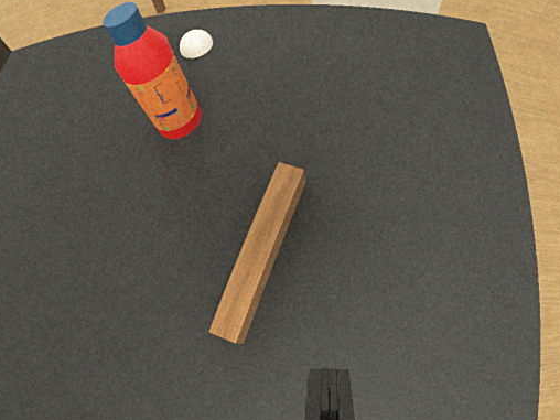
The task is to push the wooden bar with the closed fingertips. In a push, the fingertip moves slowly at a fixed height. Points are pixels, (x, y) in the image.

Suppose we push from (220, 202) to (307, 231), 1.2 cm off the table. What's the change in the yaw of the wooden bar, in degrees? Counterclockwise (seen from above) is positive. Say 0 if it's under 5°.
-37
